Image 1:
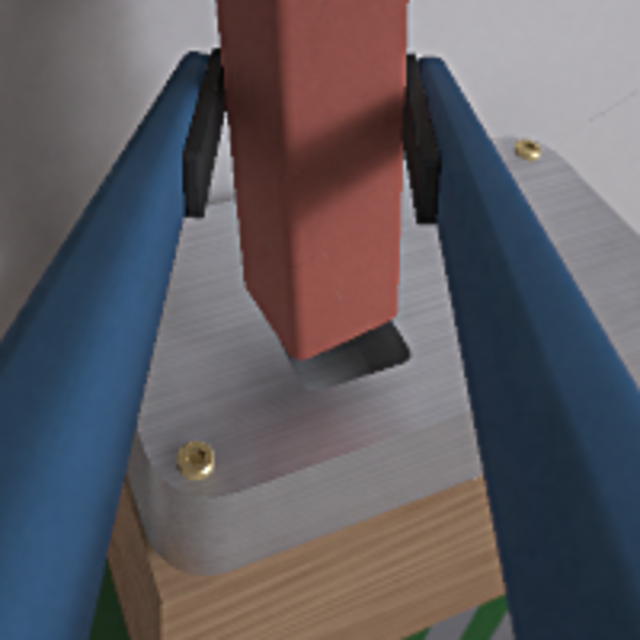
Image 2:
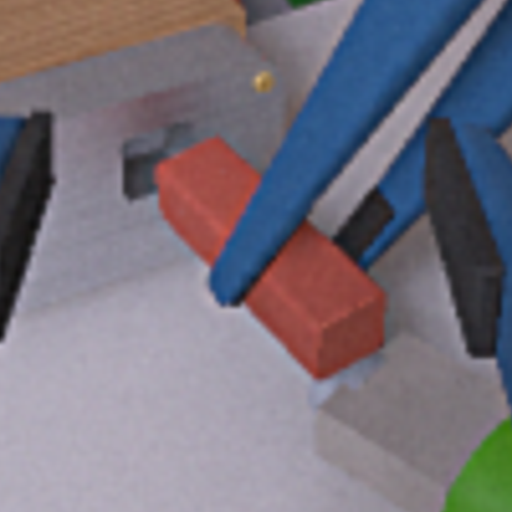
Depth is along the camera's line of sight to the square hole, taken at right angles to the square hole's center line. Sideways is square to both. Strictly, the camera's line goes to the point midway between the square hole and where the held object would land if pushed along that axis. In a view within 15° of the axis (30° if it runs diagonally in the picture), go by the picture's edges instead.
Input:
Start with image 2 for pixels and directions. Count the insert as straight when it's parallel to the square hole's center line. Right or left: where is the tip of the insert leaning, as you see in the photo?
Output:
left
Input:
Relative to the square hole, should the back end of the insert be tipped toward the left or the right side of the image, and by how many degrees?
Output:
Toward the left side, 4.2 degrees
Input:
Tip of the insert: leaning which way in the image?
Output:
Left
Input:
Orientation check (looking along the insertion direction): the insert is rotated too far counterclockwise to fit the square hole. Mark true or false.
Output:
True
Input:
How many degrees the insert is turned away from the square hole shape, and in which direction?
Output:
4.2° counterclockwise
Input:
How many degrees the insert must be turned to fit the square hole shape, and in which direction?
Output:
4.2° clockwise
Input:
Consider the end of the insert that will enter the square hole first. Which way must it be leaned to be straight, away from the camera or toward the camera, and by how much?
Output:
Away from the camera, 6.0°
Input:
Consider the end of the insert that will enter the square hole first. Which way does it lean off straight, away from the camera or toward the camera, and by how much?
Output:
Toward the camera, 6.0°
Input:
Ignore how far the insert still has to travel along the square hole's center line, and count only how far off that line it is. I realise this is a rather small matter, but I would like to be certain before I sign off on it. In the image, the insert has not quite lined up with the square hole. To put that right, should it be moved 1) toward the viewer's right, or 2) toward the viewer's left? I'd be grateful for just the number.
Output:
2
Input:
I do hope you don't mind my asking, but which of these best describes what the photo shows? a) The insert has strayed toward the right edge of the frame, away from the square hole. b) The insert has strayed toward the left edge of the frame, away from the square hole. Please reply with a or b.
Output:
a
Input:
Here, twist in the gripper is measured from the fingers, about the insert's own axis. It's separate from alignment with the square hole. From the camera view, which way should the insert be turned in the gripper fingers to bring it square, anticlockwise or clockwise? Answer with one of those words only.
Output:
clockwise
